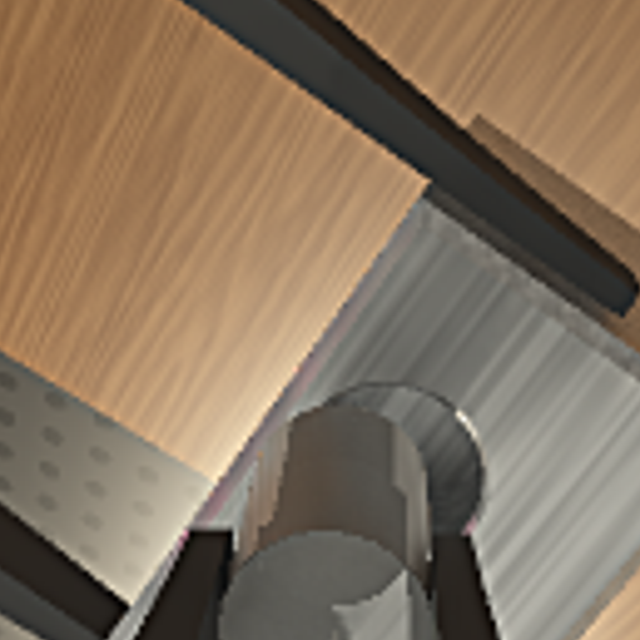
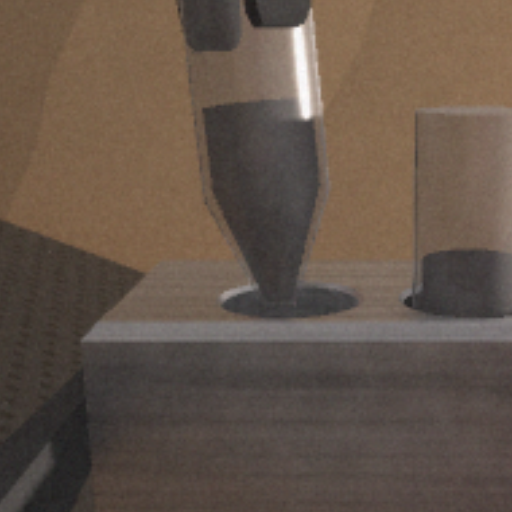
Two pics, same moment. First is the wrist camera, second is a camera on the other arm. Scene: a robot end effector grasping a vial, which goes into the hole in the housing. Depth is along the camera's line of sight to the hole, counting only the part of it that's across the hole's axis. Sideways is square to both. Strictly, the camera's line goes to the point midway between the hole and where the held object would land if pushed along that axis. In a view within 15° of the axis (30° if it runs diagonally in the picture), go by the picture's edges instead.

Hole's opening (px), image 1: [390, 476]
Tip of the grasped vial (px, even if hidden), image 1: [344, 437]
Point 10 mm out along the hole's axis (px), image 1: [374, 512]
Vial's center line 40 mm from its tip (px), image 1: [329, 594]
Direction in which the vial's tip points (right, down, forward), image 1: [0.00, -0.33, 0.94]
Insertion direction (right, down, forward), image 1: [0.15, -0.34, 0.93]
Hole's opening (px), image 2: [290, 298]
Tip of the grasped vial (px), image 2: [279, 306]
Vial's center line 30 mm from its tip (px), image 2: [254, 77]
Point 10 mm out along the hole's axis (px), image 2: [288, 227]
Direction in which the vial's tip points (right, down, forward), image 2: [0.09, 0.98, 0.16]
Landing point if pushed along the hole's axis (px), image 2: [279, 310]
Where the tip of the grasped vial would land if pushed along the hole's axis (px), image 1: [344, 435]
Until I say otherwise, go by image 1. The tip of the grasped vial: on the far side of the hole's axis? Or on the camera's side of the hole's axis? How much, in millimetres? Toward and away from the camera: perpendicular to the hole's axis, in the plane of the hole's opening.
Camera's side, 1.9 mm
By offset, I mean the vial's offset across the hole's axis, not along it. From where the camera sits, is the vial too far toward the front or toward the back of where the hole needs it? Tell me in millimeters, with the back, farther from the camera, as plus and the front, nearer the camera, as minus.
-1.9 mm
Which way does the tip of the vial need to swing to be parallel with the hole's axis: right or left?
Right
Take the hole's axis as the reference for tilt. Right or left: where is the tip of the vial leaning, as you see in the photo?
left
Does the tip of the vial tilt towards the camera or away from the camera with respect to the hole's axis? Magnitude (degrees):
Away, 4°
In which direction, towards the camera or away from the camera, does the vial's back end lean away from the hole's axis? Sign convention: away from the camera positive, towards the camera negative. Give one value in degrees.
-4
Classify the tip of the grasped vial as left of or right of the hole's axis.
Left
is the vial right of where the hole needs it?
no
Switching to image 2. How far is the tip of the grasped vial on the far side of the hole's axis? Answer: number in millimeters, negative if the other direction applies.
-6.1
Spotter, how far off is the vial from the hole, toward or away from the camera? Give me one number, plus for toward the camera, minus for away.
+6.1 mm
